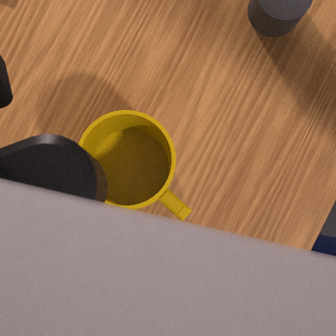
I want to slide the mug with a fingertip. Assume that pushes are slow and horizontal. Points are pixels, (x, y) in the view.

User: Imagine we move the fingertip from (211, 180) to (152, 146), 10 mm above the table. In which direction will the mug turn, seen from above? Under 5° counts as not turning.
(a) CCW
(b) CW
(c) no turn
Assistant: a
